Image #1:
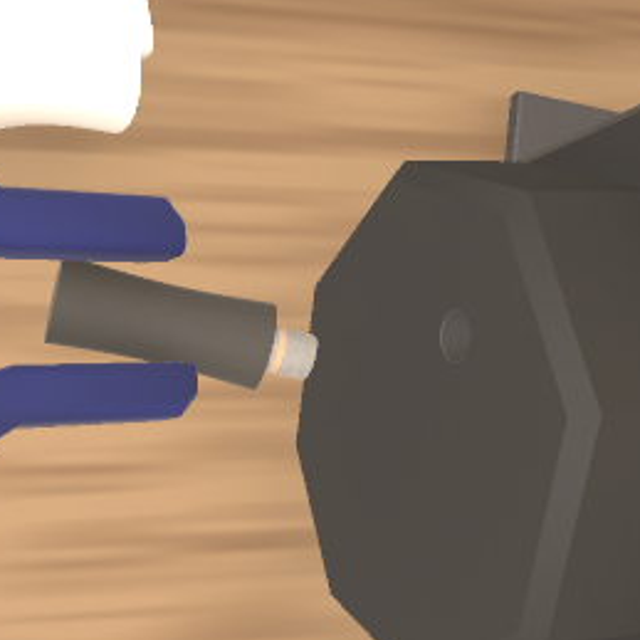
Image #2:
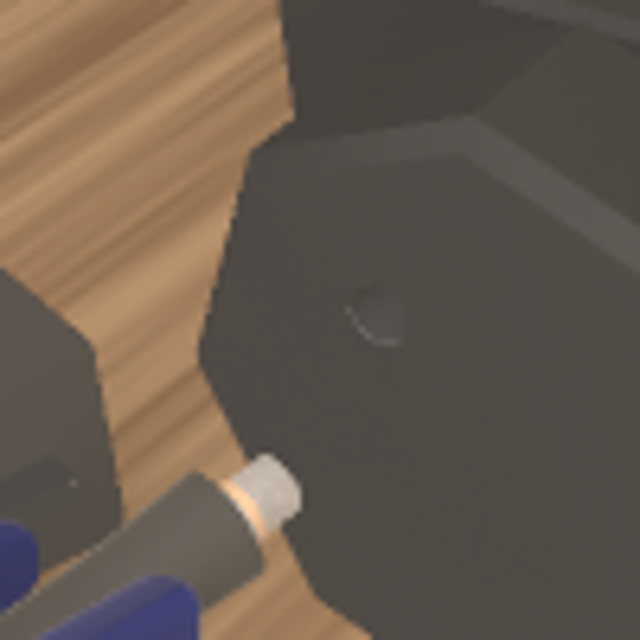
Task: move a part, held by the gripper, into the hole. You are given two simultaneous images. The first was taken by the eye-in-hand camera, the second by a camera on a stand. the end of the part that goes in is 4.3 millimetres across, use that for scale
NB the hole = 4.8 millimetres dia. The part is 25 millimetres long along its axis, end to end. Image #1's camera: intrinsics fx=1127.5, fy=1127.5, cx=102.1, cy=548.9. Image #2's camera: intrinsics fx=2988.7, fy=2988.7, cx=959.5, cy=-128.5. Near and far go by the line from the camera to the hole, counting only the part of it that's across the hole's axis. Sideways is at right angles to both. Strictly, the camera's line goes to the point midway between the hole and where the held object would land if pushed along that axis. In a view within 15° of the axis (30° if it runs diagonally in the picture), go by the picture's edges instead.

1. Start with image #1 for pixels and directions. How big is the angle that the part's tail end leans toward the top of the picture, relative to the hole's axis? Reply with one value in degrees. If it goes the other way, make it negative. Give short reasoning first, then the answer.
Tip at [309, 357]
20 mm back along its center line: [103, 310]
If it were straight, that would be at [105, 365]
The difference has a component of 56.4 px toward the top of the picture
At about 11.17 px/mm, that's 56.4 / 11.17 = 5.0 mm
Its tail end leans asin(5.0 / 20) = 14° that way, so its tip points toward the bottom of the picture
=> +14
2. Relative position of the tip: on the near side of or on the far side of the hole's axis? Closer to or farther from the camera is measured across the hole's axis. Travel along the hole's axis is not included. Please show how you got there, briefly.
Image #1: tip at [309, 357], hole at [455, 335]
Image #2: tip at [282, 481], hole at [377, 314]
Let g be the gap along the axis, d the offset away from image #1's camera, and s the offset downward in image #1
s ≈ 1.5 mm
In image #1 it looks 13.1 mm out along the axis: 0.84 g + 0.54 d = 13.1
In image #2 it looks 4.1 mm across the axis (down is positive): 0.61 d + 0.8 s = 4.1
Solving: g = 12.5 mm, d = 4.8 mm
=> far side
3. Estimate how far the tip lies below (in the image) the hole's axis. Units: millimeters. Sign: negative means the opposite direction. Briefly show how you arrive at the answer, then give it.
Tip at [309, 357], hole at [455, 335]
Gap along the axis ≈ 12.6 mm
Pushed straight in, it lands at [427, 353]
Its miss has a component of 16.5 px toward the bottom of the picture
Scale that way ≈ 10.66 px/mm
Offset = 16.5 / 10.66 = 1.5 mm
=> +1.5
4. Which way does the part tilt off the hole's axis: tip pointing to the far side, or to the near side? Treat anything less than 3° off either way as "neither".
near side
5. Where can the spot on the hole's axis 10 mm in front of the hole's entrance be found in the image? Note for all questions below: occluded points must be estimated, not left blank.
[358, 339]
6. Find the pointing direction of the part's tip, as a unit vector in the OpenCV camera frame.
[0.97, 0.20, 0.13]
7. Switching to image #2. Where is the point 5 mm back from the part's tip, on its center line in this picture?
[220, 527]
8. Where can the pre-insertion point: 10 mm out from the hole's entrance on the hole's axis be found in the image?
[285, 395]
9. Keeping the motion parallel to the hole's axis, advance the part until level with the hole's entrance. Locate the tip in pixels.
[397, 375]
